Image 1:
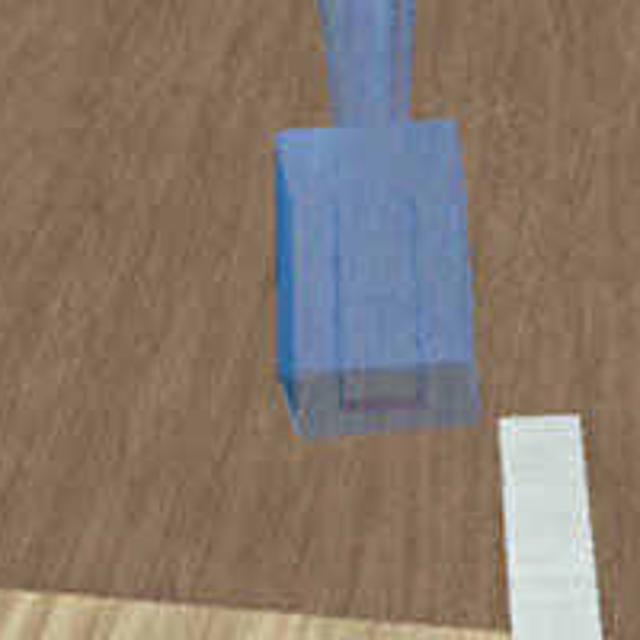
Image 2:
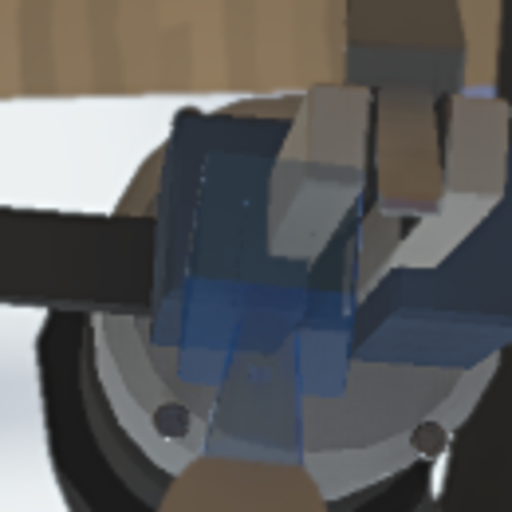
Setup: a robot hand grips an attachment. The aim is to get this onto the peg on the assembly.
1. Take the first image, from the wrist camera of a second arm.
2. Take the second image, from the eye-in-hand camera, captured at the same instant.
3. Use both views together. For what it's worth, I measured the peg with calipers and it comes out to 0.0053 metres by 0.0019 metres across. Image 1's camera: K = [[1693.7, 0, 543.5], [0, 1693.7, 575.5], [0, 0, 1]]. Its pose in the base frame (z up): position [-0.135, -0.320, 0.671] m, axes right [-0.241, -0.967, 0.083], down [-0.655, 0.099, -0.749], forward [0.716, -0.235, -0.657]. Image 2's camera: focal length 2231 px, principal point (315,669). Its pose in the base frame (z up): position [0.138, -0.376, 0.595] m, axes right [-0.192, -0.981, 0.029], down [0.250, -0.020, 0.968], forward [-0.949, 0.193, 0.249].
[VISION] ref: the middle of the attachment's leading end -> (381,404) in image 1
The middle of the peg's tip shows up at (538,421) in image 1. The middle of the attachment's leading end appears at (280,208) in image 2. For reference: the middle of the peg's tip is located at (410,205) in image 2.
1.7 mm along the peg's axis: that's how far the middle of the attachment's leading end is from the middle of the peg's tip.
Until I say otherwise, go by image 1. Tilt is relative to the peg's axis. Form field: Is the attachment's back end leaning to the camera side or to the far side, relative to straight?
The back end leans 15.3° to the camera side.

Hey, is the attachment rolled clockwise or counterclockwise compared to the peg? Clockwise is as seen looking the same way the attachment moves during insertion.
Clockwise

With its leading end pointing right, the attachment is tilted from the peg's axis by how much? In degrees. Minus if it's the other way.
0.5

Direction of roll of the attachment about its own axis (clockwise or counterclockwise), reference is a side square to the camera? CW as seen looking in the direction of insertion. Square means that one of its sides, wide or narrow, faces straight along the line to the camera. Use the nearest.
Clockwise

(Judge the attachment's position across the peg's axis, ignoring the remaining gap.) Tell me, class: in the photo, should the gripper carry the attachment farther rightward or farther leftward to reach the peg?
It should carry it farther rightward.

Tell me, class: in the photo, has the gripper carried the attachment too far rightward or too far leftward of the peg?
It has carried it too far leftward.

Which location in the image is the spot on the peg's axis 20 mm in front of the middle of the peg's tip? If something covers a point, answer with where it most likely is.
(522,220)

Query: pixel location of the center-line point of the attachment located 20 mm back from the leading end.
(372,155)

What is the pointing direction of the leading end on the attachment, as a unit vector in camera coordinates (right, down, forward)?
[0.07, 0.93, -0.36]

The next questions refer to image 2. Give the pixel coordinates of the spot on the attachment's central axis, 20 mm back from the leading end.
(265,344)

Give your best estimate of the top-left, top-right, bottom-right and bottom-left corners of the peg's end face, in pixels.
(384,198), (437,201), (436,212), (383,209)

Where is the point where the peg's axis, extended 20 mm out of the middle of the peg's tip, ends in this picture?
(414,274)

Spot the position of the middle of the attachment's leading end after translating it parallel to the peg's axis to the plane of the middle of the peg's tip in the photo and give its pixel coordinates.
(281,203)

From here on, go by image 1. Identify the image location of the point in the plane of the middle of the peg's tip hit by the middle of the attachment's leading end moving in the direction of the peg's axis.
(381,423)

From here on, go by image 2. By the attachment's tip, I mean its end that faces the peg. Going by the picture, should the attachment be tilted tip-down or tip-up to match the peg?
tip-down

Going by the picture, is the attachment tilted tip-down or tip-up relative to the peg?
tip-up
